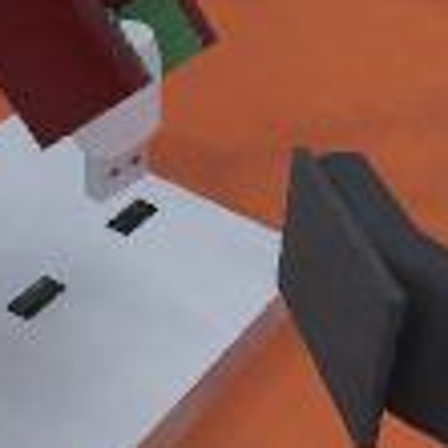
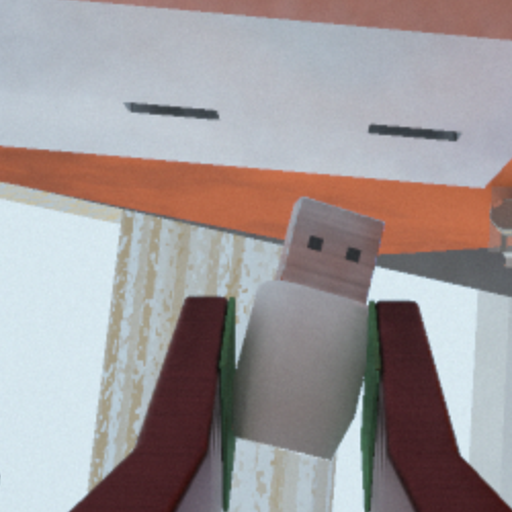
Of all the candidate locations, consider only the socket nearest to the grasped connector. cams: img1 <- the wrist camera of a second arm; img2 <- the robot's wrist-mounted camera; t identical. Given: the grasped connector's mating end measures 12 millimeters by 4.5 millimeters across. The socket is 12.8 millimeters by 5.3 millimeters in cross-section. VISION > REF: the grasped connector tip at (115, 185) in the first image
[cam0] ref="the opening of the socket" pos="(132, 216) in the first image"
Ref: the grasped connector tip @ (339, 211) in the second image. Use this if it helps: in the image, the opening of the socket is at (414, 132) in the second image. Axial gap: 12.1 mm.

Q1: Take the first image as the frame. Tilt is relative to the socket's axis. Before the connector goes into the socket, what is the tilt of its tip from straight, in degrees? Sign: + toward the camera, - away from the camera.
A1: -6°
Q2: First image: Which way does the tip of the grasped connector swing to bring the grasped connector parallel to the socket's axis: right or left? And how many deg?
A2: left, 8°
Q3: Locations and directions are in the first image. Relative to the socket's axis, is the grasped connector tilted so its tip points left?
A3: no
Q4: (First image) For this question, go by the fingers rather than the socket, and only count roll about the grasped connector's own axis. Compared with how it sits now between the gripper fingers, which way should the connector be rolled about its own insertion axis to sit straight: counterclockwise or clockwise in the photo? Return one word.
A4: counterclockwise
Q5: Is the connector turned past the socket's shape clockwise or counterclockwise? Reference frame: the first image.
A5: clockwise
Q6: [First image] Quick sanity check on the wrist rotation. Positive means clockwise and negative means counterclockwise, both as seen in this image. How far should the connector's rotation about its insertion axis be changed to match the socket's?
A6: -13°
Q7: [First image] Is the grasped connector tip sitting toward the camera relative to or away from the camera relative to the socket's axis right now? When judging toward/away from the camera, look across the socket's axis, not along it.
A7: toward
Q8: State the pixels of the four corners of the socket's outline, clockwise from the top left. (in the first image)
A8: (104, 225), (137, 197), (160, 208), (127, 236)
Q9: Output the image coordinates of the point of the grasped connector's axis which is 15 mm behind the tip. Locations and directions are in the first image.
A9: (116, 120)
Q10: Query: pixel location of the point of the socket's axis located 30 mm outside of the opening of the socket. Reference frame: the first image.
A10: (162, 85)
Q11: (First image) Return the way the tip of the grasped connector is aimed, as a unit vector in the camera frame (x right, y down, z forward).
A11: [0.08, 0.74, 0.67]
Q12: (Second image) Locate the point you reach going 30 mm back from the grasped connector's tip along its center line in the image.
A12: (285, 433)
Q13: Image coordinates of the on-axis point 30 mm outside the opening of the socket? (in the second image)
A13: (399, 351)
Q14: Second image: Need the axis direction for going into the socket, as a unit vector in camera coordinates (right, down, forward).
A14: [0.08, -0.98, 0.19]
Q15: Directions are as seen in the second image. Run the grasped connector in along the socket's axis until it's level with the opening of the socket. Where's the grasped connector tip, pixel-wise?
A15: (346, 125)
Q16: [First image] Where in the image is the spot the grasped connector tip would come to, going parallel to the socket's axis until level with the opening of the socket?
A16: (104, 236)
